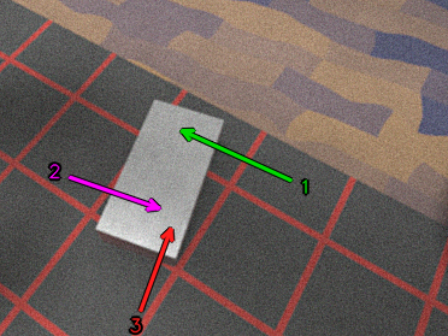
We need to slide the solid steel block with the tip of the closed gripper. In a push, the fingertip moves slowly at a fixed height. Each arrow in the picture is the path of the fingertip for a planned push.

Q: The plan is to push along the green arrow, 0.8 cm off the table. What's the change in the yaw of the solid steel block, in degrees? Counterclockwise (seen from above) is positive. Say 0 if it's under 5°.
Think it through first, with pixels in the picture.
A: The push goes from (290, 180) to (182, 130).
In the picture, it goes mostly left.
The center of mass is at (164, 179).
The push's line passes above the center of mass.
Pushing left, above the center of mass, turns it counterclockwise.
Answer: 36
